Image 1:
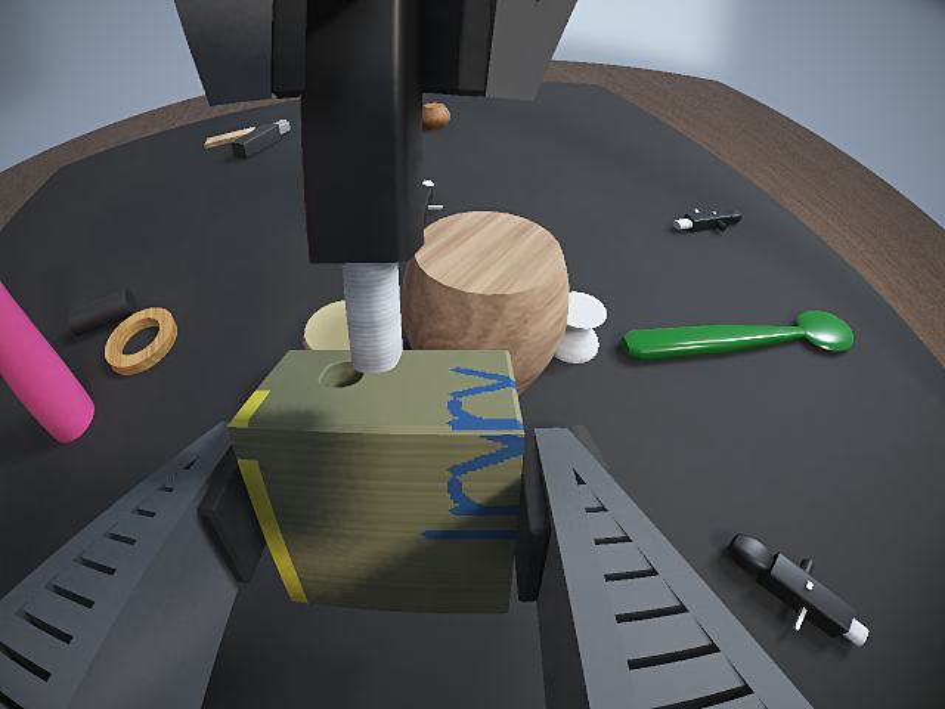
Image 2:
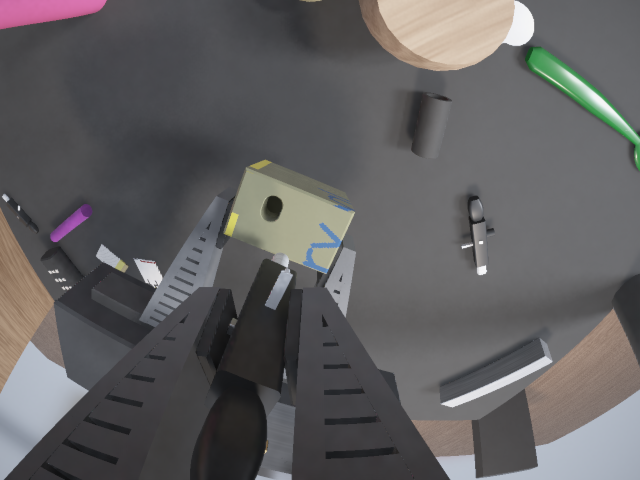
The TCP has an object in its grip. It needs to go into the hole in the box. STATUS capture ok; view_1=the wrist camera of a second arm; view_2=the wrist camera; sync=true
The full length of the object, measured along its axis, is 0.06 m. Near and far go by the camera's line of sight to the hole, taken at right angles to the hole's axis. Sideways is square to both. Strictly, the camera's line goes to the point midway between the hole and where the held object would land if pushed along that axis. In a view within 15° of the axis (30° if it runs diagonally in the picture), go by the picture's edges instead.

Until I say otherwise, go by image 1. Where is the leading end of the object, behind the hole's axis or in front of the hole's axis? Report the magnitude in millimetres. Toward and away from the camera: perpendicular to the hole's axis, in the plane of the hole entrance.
in front, 12.2 mm

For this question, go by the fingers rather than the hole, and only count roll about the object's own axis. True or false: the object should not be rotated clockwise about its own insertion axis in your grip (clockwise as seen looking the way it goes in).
True

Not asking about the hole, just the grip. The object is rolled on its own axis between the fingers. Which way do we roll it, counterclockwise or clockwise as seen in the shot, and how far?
Counterclockwise, 27.3°

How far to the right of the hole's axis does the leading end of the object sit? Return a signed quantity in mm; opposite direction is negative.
3.9

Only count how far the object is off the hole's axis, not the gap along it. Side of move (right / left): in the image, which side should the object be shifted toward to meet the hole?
Left

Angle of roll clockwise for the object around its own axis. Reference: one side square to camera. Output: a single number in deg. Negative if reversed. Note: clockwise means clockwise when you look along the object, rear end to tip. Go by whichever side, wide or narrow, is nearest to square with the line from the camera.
16.2

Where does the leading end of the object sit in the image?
(377, 358)

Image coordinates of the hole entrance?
(342, 372)

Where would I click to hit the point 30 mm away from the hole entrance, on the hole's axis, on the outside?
(322, 115)

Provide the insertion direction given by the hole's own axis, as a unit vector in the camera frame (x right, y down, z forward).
[0.00, 0.92, 0.40]

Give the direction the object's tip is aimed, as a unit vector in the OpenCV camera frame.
[0.00, 0.92, 0.40]

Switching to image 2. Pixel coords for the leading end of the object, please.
(278, 263)

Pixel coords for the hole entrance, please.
(271, 208)

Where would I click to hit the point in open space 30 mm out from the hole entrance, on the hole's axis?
(246, 247)

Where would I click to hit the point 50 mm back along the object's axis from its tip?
(233, 427)

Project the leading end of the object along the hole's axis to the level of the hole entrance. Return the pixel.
(281, 253)

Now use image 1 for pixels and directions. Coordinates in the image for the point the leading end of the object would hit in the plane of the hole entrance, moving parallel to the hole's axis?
(384, 421)

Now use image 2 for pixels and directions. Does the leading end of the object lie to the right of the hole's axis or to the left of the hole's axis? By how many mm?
right, 7.4 mm

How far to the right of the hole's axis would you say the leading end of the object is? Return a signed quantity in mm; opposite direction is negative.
7.4
